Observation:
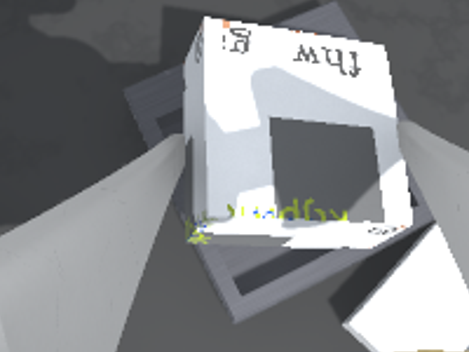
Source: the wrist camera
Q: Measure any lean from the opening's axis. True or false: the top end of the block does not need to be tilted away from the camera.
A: True
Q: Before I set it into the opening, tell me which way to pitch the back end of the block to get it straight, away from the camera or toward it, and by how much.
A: Toward the camera by 9°
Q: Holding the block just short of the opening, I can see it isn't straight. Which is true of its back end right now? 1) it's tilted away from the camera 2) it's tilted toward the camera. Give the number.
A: 1
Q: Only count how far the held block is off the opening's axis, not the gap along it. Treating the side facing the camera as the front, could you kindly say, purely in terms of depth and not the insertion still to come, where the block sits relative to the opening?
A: In front of it
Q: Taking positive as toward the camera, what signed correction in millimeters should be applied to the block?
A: -2.1 mm
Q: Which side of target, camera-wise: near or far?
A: Near.
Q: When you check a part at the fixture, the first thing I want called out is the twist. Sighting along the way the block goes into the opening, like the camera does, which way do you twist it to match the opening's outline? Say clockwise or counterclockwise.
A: counterclockwise
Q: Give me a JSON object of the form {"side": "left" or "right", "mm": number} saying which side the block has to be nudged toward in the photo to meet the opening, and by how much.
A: {"side": "right", "mm": 3.5}
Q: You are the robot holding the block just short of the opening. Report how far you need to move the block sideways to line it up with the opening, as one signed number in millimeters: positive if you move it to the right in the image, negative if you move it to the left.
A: +3.5 mm
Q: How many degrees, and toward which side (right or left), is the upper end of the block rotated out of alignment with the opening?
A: 15° to the right
